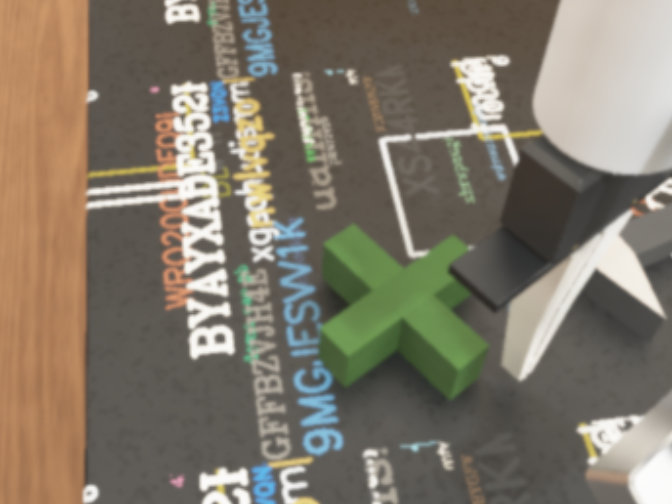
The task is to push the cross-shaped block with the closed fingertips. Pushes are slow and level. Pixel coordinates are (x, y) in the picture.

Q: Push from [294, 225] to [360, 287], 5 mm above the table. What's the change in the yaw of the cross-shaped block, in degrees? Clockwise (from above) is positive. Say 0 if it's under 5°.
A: 0
